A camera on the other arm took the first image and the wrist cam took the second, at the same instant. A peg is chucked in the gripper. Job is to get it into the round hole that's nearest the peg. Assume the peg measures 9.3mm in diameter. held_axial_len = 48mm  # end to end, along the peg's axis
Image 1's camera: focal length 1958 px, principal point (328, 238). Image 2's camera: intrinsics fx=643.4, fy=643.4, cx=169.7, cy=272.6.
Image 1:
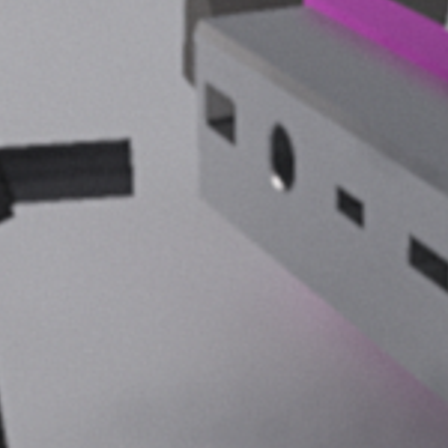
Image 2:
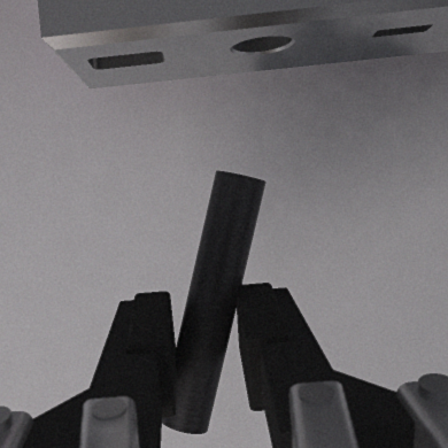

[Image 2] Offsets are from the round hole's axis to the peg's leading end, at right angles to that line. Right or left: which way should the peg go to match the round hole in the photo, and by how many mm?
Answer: Right, 6 mm
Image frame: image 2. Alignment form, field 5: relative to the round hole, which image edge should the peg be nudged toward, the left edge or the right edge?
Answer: Right edge
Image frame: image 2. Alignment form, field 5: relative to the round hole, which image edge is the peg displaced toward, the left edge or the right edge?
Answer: Left edge
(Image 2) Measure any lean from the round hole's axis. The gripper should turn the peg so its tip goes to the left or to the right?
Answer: So the tip goes to the left.
